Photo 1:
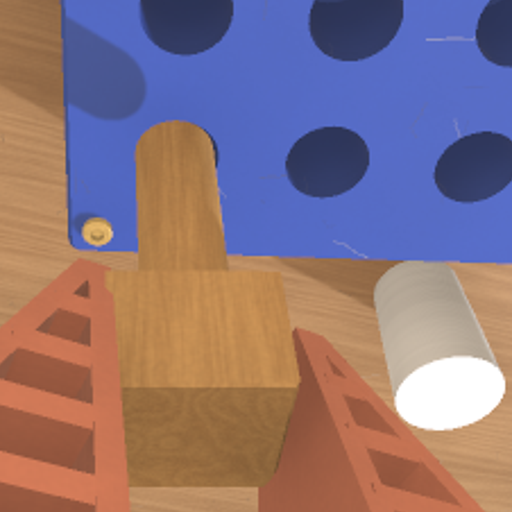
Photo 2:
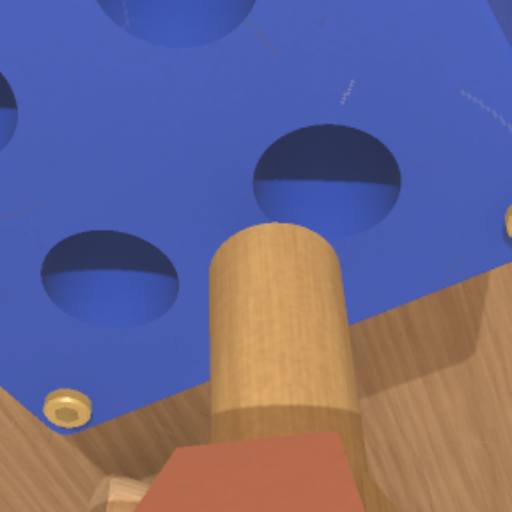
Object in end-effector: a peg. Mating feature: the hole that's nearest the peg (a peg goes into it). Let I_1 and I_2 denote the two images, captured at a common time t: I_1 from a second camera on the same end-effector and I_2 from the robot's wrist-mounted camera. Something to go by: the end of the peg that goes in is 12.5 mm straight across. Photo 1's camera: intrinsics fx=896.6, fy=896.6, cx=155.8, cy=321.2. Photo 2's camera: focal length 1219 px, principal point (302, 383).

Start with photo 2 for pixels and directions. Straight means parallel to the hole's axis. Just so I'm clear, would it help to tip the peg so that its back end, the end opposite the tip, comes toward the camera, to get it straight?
No
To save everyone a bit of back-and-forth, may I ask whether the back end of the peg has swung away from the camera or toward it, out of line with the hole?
Toward
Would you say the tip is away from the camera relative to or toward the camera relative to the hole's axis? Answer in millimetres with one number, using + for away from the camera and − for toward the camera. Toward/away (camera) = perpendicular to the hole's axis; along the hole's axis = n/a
4
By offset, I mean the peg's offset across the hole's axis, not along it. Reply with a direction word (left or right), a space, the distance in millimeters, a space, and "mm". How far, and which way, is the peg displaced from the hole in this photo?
left 5 mm
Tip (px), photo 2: (274, 276)
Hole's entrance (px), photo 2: (326, 184)
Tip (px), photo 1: (174, 153)
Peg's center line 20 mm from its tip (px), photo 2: (286, 429)
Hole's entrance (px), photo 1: (176, 158)
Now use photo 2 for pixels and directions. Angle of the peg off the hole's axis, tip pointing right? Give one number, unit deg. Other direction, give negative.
-4
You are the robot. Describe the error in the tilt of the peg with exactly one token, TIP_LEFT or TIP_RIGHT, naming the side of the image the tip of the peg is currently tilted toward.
TIP_LEFT
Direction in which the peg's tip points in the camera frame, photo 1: [-0.03, -0.74, 0.67]
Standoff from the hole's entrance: 9 mm
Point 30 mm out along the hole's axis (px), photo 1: (180, 268)
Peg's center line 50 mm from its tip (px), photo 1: (193, 405)
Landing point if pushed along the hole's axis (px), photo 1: (173, 125)
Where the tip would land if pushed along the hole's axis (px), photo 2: (276, 215)
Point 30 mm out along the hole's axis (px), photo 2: (331, 425)
